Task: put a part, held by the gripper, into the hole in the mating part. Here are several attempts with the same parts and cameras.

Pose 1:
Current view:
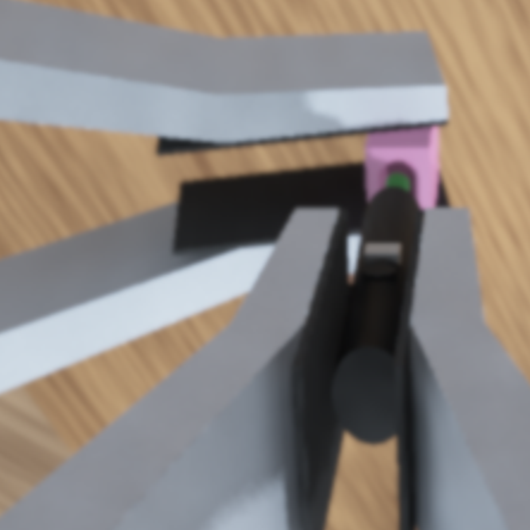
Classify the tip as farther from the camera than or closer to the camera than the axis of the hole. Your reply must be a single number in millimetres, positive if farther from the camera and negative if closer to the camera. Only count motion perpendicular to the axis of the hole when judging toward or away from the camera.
0

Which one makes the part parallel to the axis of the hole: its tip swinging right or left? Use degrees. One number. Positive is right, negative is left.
0

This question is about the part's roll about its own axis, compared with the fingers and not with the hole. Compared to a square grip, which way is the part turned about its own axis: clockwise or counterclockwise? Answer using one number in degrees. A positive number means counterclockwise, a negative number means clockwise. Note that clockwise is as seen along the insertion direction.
0

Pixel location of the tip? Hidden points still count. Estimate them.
[398, 200]

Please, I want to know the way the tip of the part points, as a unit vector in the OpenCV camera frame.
[0.01, -0.42, 0.91]

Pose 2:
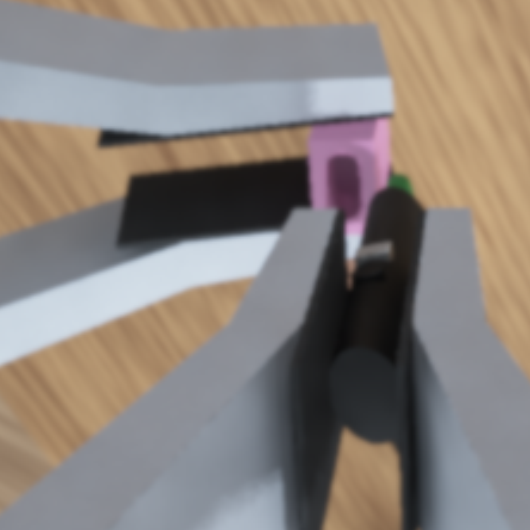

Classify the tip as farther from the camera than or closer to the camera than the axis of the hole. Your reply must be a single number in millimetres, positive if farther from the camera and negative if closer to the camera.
0

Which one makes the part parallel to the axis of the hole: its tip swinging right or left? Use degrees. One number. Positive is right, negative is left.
-1

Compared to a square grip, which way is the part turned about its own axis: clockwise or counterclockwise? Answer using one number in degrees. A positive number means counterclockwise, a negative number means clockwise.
12

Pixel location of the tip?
[404, 200]

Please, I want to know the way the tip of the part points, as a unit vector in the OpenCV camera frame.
[0.03, -0.42, 0.91]

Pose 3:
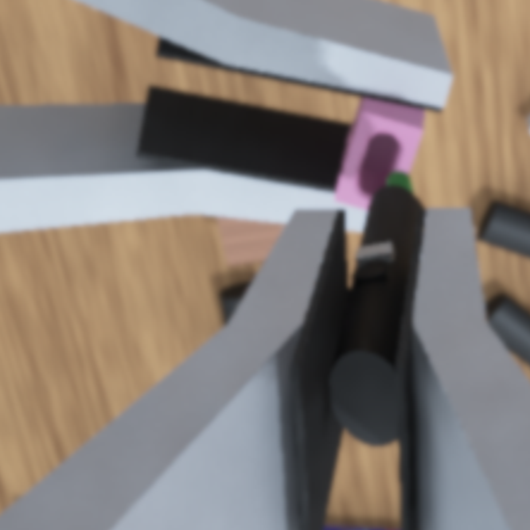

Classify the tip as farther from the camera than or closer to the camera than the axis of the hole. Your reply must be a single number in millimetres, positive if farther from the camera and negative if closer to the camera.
2

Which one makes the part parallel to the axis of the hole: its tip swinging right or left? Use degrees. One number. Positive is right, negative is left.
-1

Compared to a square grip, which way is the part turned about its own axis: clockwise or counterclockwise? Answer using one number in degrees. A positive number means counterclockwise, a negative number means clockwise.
11

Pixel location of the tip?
[404, 197]

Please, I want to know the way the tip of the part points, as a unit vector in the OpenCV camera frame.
[0.03, -0.44, 0.90]

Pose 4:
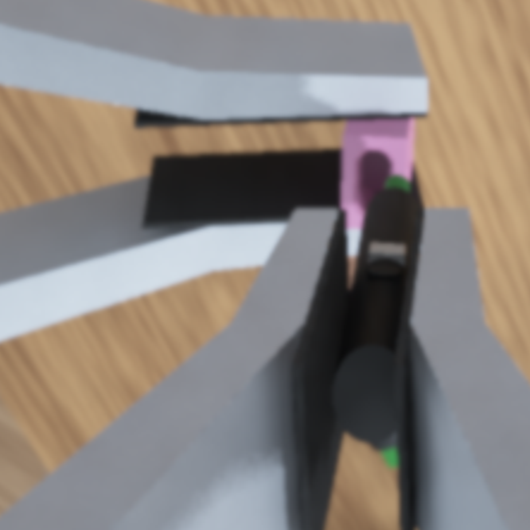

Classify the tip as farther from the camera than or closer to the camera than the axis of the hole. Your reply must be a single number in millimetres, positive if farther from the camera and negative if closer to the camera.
1

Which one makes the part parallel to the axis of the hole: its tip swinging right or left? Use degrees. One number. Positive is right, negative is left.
0

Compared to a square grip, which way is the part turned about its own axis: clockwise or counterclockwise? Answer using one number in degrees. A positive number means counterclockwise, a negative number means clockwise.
-6

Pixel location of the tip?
[396, 202]

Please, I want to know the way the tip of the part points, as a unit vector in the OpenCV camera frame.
[0.00, -0.41, 0.91]

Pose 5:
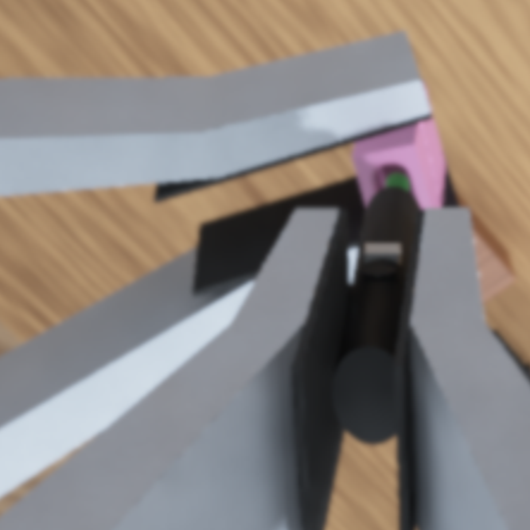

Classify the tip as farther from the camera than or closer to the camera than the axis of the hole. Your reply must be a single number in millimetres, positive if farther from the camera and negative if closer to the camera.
0

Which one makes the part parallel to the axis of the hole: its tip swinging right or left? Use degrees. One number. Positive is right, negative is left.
0

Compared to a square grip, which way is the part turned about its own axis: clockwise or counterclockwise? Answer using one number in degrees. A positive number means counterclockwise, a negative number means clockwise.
0

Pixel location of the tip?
[398, 200]

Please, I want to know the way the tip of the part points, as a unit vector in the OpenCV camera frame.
[0.01, -0.42, 0.91]
